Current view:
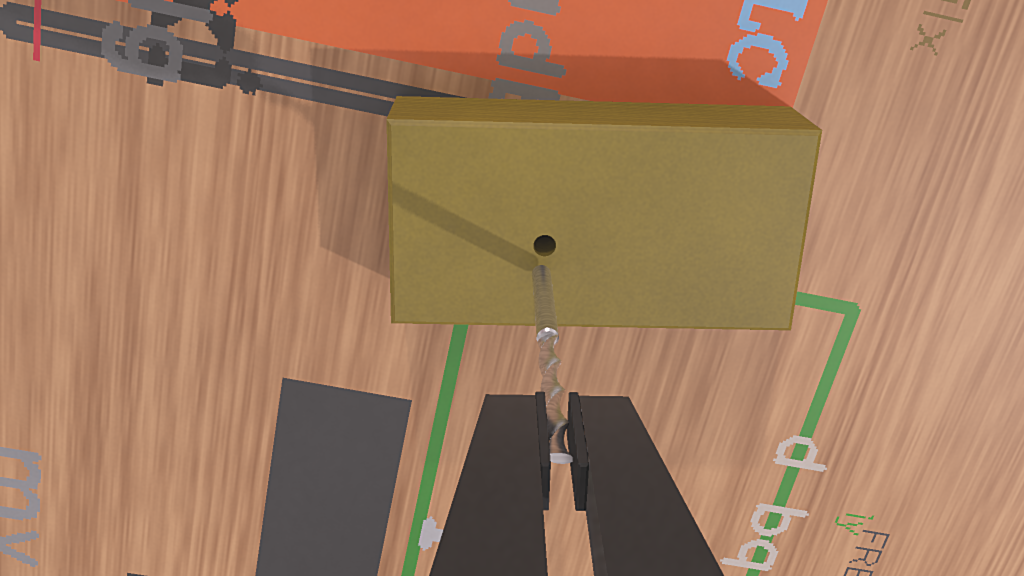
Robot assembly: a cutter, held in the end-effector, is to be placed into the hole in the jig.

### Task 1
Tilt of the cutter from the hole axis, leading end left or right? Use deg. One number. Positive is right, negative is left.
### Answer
1
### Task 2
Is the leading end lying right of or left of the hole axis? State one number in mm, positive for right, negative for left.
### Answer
-1.3
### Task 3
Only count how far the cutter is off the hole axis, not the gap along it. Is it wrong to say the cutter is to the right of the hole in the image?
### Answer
Yes
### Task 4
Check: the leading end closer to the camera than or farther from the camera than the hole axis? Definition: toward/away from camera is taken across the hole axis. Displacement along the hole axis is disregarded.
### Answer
Farther
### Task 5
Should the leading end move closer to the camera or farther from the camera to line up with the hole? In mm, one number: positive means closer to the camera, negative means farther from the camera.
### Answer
4.1
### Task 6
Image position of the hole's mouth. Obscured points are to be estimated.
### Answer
[544, 245]
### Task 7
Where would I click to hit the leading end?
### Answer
[541, 273]
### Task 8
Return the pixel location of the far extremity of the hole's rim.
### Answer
[546, 256]
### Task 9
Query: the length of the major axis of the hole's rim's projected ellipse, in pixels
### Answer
23 px
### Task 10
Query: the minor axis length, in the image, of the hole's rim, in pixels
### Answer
21 px
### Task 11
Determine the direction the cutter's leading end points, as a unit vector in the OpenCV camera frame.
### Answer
[-0.02, -0.38, 0.92]
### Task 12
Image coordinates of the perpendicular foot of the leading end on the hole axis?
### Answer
[545, 250]
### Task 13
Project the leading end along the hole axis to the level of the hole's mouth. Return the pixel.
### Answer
[540, 268]
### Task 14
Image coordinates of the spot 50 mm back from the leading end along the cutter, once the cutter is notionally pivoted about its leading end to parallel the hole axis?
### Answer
[560, 423]
